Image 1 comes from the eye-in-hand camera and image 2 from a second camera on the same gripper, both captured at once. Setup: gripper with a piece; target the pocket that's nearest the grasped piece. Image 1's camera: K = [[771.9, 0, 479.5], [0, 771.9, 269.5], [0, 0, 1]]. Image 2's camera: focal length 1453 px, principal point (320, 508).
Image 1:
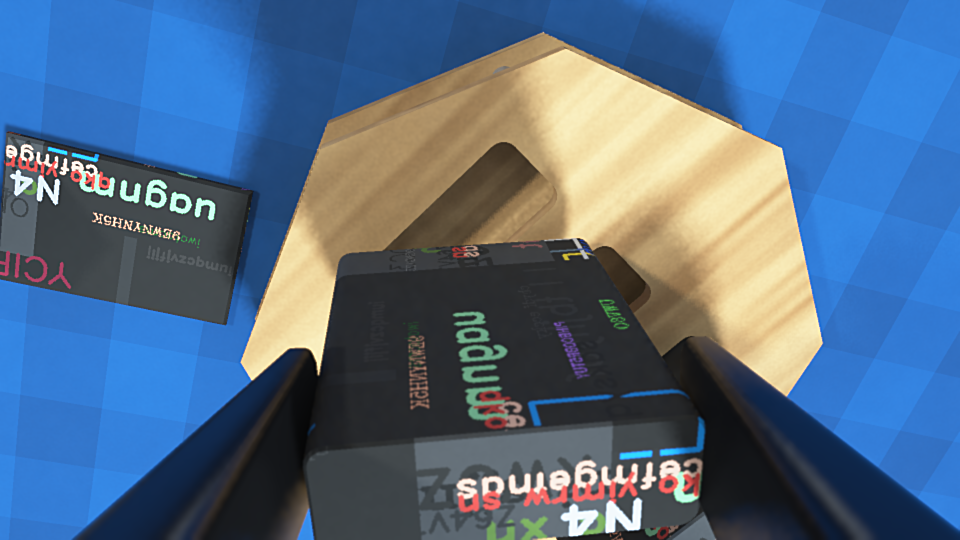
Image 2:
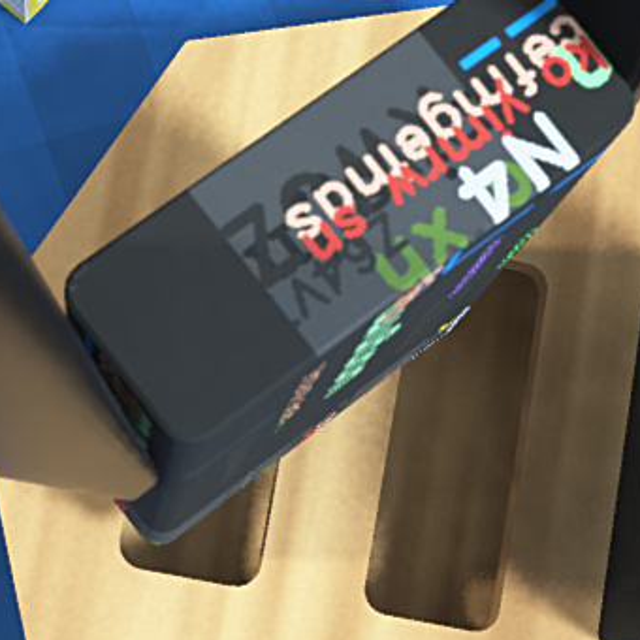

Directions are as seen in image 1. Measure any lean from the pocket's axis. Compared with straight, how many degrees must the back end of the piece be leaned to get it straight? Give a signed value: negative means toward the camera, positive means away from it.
+2°

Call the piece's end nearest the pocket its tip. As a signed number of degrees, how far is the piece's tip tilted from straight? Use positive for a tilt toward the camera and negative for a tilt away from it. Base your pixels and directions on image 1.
-2°

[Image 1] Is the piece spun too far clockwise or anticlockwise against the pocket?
clockwise

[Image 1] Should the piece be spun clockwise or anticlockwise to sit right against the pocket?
anticlockwise

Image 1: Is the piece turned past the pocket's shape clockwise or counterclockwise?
clockwise

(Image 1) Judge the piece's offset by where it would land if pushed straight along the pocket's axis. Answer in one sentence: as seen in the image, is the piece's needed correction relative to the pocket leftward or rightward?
Its needed correction is leftward.

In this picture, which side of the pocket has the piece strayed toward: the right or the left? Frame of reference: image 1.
It has strayed toward the right.

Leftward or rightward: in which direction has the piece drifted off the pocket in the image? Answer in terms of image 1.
Rightward

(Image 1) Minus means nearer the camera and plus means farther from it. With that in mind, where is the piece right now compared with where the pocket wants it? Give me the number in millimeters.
+3.8 mm

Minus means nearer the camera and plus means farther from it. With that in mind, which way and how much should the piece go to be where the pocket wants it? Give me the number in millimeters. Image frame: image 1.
-3.8 mm
